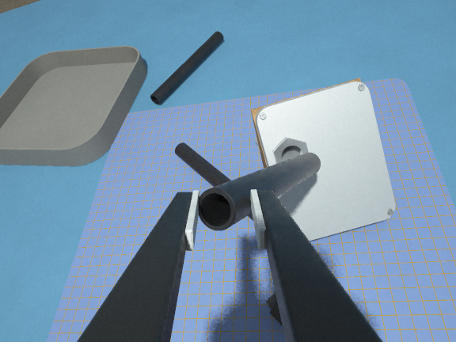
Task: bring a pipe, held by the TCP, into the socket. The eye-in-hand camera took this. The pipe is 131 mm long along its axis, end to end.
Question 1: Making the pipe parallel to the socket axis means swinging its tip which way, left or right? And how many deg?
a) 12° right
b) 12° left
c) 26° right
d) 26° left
d
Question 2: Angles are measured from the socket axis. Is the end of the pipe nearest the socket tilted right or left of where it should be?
right
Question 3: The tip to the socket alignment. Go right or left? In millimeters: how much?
Left, 6 mm
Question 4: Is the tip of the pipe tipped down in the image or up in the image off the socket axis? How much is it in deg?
Down, 2°
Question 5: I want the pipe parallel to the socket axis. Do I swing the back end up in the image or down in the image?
Down
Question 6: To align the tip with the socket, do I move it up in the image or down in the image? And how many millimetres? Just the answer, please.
Up, 1 mm
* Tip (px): [309, 163]
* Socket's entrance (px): [292, 156]
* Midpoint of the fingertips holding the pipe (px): [225, 198]
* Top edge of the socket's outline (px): [292, 145]
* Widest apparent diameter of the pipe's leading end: 23 px
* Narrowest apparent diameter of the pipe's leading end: 22 px
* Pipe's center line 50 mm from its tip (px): [286, 174]
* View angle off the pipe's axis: 15°
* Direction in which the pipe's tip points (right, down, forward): [0.43, -0.11, 0.90]
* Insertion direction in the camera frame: [0.00, -0.15, 0.99]
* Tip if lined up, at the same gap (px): [299, 162]
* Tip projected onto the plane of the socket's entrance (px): [300, 157]
